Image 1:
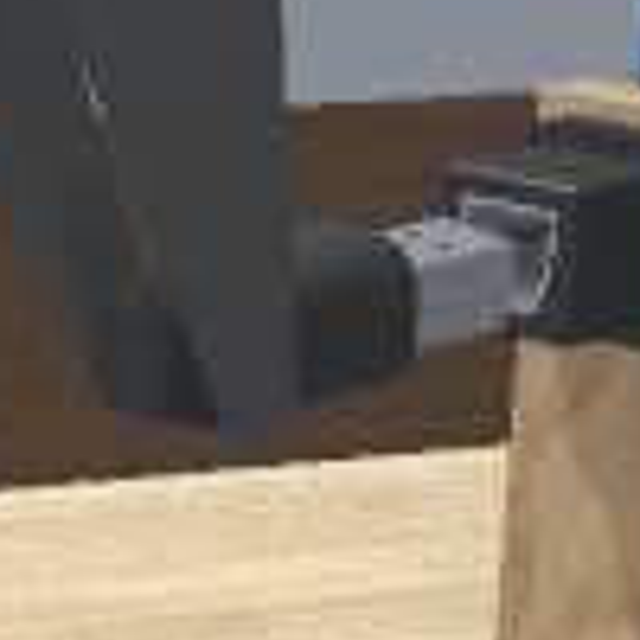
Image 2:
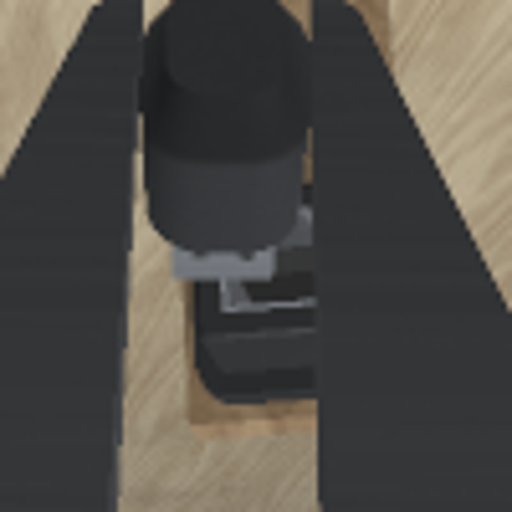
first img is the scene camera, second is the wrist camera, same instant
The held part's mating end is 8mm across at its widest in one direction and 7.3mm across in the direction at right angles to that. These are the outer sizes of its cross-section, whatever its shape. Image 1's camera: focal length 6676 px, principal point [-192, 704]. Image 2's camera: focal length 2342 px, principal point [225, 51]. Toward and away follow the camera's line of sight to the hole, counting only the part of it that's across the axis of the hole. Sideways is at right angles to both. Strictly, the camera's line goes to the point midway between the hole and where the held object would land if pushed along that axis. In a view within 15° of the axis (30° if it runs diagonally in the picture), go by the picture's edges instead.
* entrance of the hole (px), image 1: [504, 255]
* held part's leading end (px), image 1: [478, 274]
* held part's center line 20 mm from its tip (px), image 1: [291, 321]
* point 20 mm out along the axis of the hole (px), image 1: [349, 285]
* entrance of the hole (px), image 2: [274, 258]
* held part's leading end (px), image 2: [222, 237]
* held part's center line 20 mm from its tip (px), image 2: [224, 139]
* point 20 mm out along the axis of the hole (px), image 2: [244, 191]
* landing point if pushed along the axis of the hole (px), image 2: [235, 261]
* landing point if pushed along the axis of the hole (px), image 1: [538, 262]
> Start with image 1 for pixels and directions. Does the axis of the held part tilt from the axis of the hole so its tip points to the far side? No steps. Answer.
no
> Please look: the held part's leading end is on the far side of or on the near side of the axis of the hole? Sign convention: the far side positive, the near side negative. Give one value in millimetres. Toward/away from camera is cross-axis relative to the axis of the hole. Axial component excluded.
-3.1
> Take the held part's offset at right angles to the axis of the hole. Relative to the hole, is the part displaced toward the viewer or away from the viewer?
Toward the viewer
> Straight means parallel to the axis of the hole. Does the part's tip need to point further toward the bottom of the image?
Yes
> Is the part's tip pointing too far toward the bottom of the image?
No
